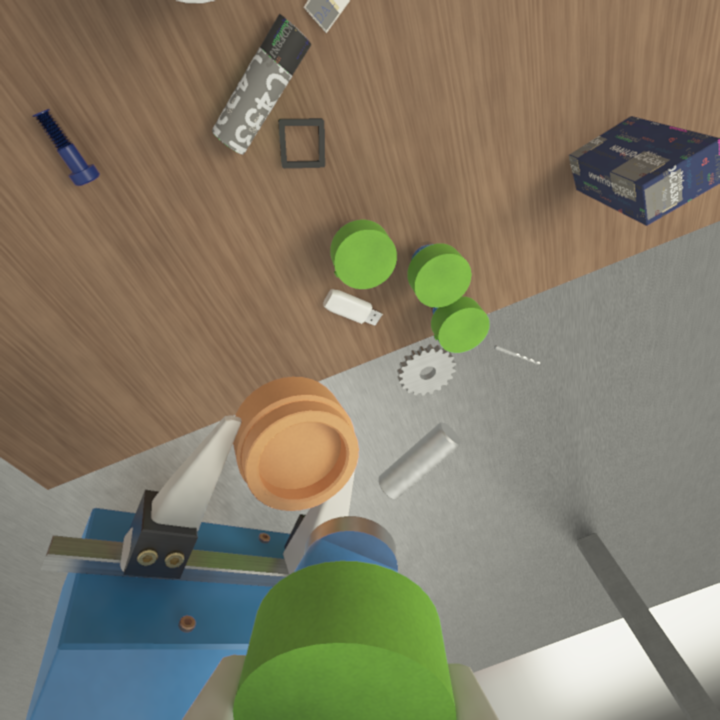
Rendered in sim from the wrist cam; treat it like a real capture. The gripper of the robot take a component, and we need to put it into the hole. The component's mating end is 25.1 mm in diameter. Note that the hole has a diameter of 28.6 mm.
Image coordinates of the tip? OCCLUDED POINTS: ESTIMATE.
(351, 542)
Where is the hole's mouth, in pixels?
(304, 463)
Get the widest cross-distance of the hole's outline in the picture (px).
92 px
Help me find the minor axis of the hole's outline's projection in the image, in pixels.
72 px
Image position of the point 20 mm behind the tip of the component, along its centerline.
(348, 605)
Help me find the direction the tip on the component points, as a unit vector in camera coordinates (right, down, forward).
[0.02, -0.35, 0.94]
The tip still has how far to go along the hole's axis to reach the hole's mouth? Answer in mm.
25.6 mm
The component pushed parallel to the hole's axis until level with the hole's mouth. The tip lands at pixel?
(324, 486)
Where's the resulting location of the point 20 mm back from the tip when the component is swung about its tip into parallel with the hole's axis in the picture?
(379, 602)
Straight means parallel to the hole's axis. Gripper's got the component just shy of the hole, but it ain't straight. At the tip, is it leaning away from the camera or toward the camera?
Away
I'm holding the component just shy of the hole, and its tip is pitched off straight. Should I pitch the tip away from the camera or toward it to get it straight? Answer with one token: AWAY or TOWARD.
TOWARD
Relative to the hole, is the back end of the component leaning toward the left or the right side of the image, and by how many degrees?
Toward the left side, 20 degrees
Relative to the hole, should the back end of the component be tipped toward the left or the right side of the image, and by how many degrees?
Toward the right side, 20 degrees
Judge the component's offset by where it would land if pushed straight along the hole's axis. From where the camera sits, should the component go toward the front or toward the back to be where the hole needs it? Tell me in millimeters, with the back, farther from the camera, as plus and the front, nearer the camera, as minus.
-12.3 mm
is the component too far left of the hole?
no
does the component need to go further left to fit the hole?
yes
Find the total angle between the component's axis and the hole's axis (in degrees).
22°
